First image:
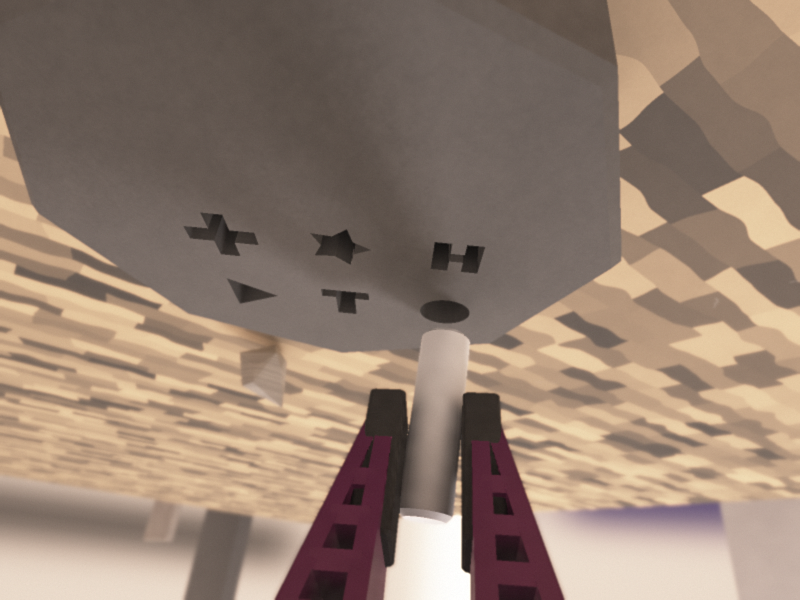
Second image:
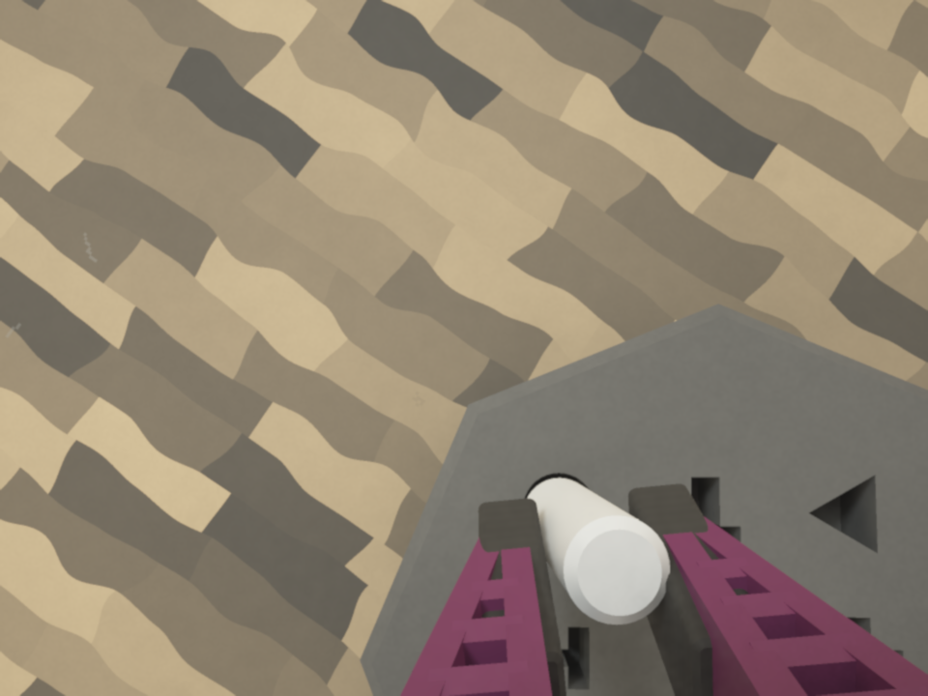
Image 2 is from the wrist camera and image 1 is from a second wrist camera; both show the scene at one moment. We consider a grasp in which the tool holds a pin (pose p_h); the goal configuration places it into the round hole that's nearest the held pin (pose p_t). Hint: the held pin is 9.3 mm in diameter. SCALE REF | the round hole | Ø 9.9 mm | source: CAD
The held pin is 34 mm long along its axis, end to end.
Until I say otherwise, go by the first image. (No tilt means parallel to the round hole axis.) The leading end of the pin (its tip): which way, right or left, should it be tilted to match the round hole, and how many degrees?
Left, 3°
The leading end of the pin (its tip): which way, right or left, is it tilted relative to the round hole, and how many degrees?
Right, 3°
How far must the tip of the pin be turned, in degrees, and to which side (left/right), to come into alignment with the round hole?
3 degrees, left
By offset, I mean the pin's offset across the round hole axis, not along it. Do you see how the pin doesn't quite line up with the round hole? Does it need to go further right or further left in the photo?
It needs to go further left.
